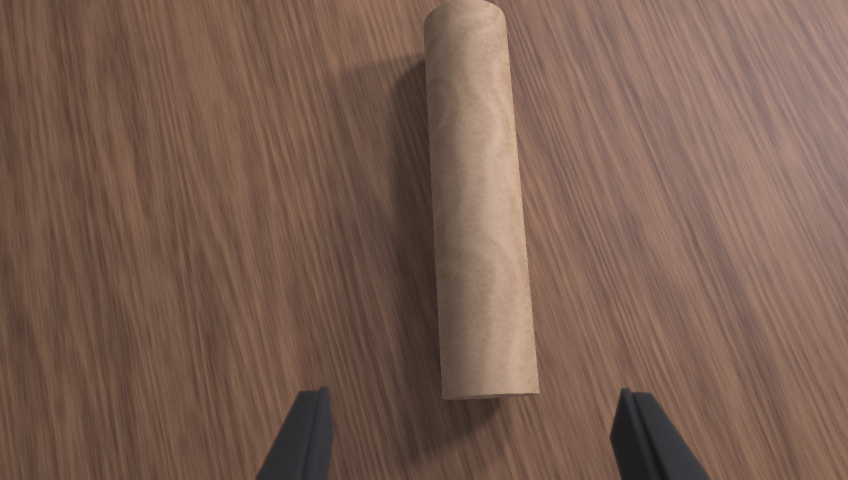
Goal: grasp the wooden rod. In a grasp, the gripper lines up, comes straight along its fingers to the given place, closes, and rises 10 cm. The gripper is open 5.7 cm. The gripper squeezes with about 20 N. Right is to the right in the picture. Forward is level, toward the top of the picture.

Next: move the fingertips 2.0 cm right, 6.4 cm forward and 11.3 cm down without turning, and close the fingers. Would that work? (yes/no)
yes

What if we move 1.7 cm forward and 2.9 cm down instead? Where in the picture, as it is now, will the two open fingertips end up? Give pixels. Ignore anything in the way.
(349, 344) and (576, 345)

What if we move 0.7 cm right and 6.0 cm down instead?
(382, 416) and (579, 416)

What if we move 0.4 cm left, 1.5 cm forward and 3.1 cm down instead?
(336, 353) and (561, 354)

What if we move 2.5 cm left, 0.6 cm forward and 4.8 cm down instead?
(265, 391) and (473, 392)
